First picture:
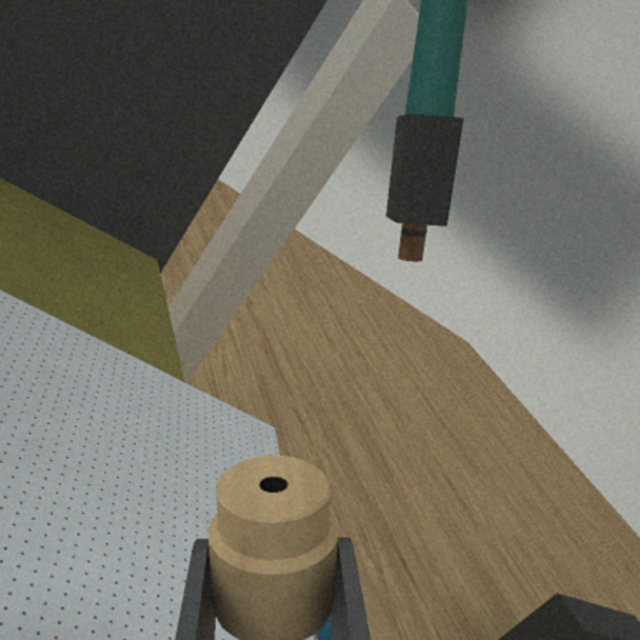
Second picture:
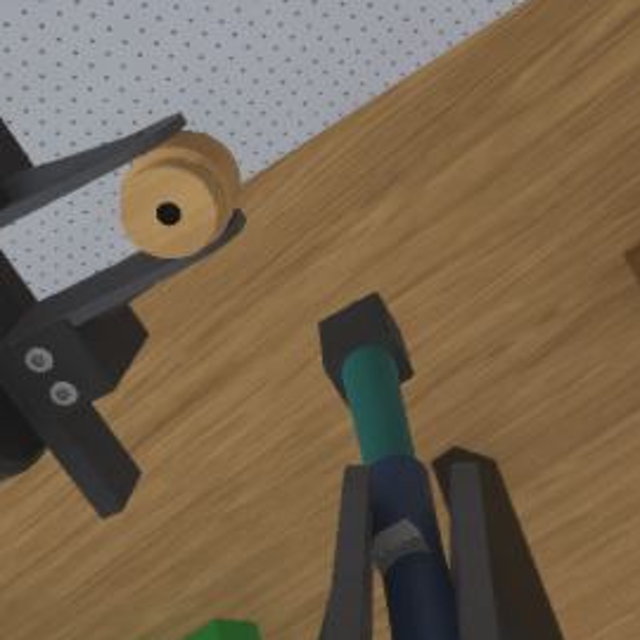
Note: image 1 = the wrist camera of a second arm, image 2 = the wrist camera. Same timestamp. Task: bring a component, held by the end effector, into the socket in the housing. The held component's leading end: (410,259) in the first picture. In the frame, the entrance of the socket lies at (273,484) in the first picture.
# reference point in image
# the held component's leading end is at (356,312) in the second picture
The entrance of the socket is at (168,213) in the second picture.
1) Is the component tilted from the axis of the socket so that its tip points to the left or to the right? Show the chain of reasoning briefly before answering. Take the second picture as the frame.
Tip at (356,312)
50 mm back along its center line: (396,492)
If it were straight, that would be at (358,494)
The difference has a component of 36.6 px to the right
At about 9.38 px/mm, that's 36.6 / 9.38 = 3.9 mm
Its tail end leans asin(3.9 / 50) = 4° that way, so its tip points to the left
Final answer: left
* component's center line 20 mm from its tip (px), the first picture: (428,121)
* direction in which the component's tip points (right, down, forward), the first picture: [-0.07, 0.90, 0.42]
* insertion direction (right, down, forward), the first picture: [-0.03, 0.87, 0.49]
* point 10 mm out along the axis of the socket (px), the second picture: (158,231)
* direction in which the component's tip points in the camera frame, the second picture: [-0.19, -0.30, 0.93]
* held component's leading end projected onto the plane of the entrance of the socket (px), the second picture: (355,255)
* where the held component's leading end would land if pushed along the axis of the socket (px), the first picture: (393,407)
